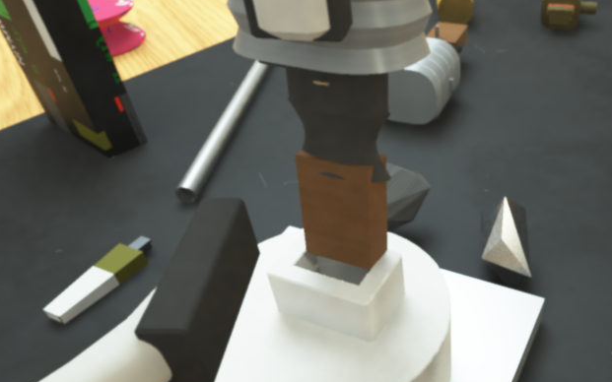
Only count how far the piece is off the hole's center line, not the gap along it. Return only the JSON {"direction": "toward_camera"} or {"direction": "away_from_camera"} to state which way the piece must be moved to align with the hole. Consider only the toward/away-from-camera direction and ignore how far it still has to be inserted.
{"direction": "toward_camera"}

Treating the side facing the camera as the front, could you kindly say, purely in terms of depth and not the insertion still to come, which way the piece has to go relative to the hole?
Toward the front

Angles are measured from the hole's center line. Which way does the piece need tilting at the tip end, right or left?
Right

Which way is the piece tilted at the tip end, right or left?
Left

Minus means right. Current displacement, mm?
-3.0 mm

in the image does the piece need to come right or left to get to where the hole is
left

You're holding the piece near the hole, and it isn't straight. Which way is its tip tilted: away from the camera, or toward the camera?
toward
